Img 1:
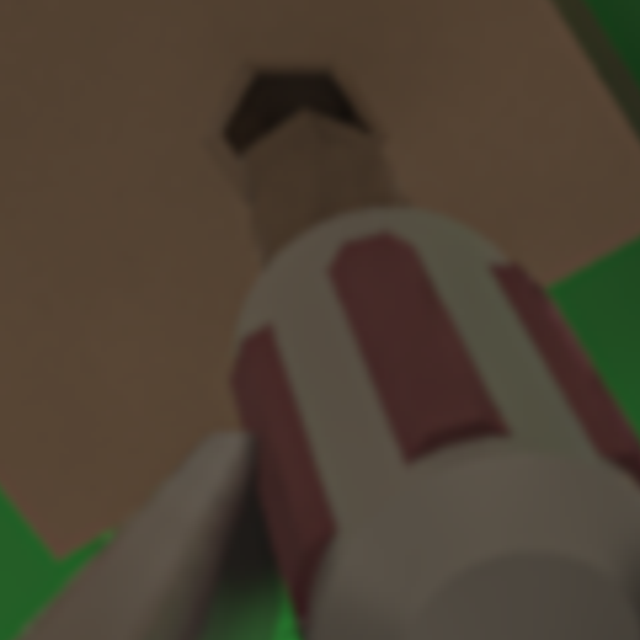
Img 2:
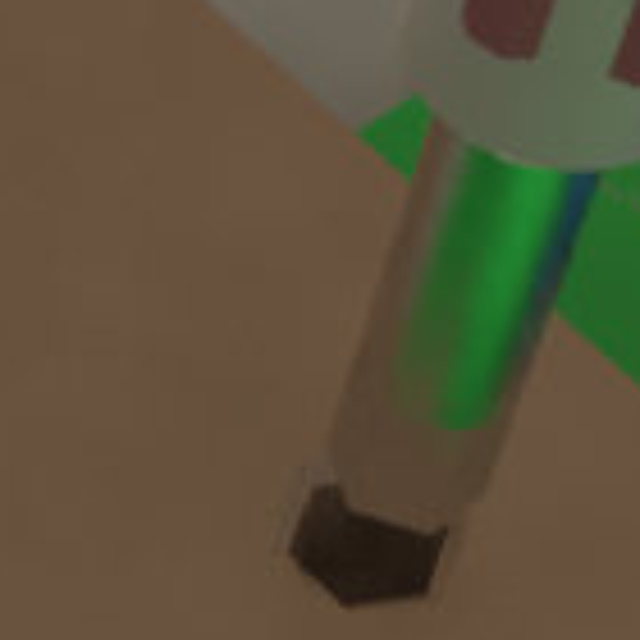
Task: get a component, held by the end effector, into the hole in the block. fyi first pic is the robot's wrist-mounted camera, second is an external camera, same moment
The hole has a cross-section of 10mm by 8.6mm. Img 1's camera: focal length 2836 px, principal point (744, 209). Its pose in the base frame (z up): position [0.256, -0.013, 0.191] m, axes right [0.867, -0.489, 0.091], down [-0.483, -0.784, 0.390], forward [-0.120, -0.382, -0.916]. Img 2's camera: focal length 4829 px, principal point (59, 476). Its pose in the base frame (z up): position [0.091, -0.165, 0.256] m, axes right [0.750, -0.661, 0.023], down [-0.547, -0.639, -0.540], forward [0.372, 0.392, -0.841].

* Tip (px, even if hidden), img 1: (311, 178)
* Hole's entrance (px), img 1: (294, 138)
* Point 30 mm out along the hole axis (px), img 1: (266, 331)
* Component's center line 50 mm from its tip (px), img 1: (432, 458)
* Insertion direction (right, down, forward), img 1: [-0.09, -0.39, 0.92]
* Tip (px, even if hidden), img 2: (402, 477)
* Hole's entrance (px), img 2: (370, 530)
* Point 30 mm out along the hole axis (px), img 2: (413, 236)
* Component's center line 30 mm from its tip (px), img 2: (526, 118)
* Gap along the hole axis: 6.1 mm
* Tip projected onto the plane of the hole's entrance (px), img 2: (394, 532)
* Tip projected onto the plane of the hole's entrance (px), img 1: (315, 143)

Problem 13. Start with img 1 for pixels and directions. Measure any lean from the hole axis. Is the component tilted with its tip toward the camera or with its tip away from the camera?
It's tilted 8° with its tip away from the camera.

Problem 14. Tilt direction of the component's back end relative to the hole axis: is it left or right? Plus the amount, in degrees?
Right, 8 degrees
